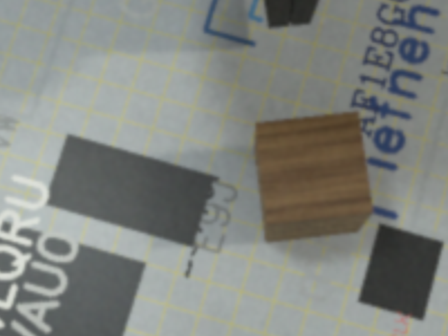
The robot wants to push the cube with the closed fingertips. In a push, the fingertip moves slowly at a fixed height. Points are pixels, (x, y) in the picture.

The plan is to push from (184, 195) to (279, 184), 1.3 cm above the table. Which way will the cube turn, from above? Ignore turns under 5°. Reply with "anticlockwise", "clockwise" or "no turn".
no turn
